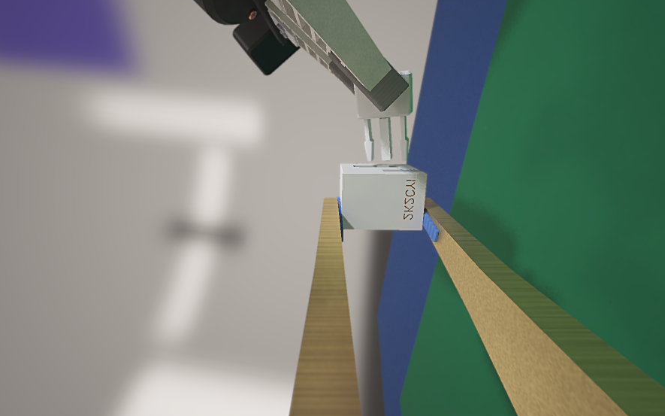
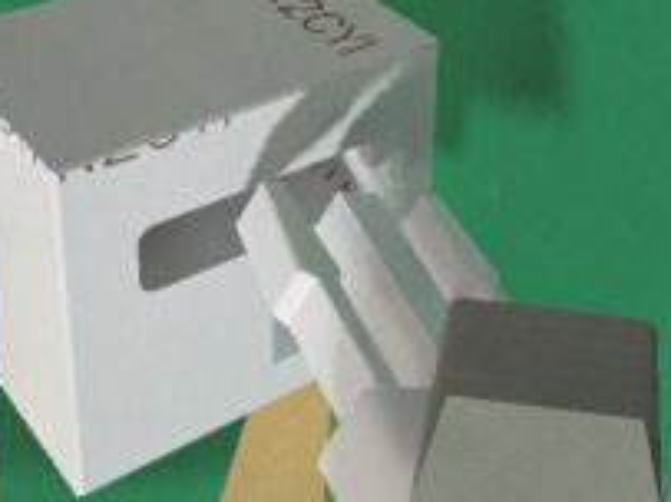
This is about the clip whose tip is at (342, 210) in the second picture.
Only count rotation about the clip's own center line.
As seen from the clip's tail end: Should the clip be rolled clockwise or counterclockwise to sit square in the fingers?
Counterclockwise
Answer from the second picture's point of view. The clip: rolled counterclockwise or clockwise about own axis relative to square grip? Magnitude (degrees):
24° clockwise
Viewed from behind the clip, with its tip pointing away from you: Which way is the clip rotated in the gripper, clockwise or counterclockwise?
Clockwise
